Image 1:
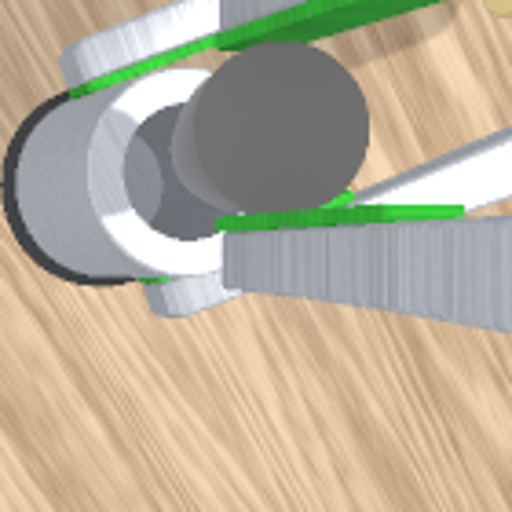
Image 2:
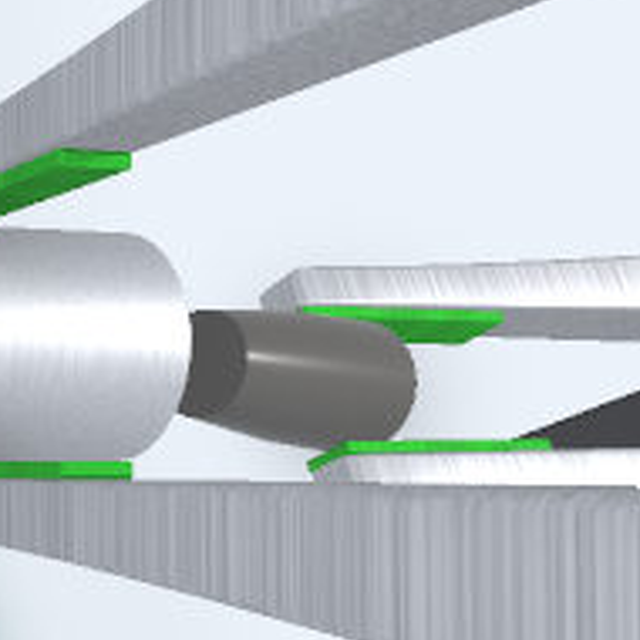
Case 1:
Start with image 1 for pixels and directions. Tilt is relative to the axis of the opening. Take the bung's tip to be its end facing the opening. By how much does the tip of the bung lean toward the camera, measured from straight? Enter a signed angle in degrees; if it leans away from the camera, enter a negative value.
-14°
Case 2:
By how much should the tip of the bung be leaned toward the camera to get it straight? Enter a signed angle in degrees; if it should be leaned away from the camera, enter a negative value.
14°
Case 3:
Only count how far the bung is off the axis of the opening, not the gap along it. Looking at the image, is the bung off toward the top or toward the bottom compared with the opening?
It's off toward the top of the image.
